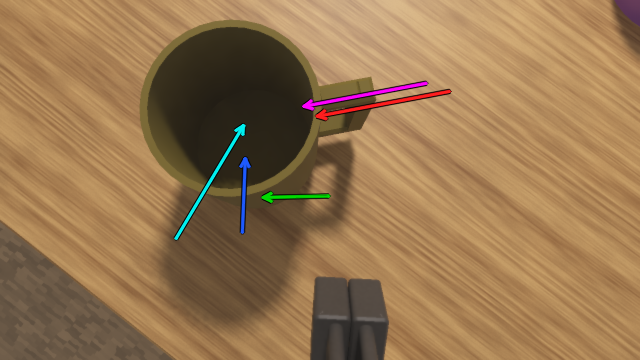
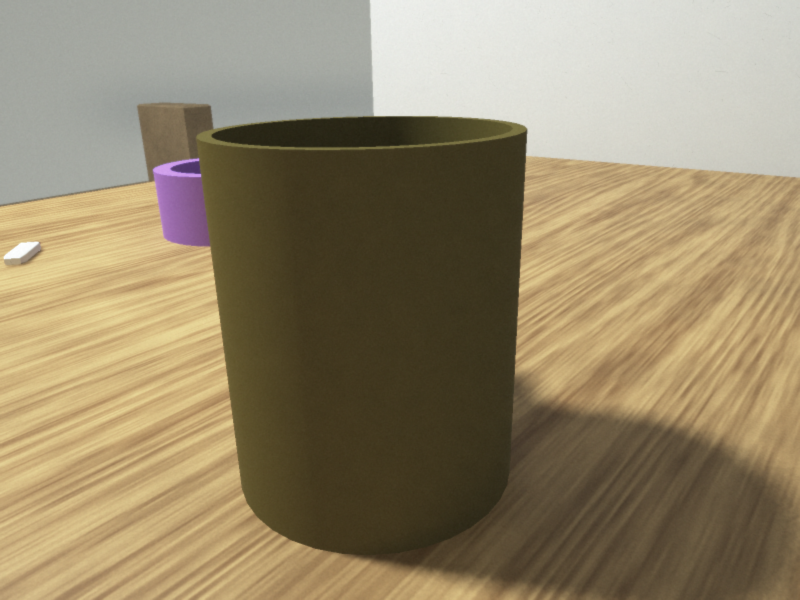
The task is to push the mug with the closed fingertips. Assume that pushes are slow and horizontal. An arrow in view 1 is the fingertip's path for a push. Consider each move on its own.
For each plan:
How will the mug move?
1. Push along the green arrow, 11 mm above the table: It slides, and turns clockwise by about 30° (seen from above).
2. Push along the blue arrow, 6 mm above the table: It slides, and turns clockwise by about 5° (seen from above).
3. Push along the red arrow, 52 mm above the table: It slides along with almost no turn.
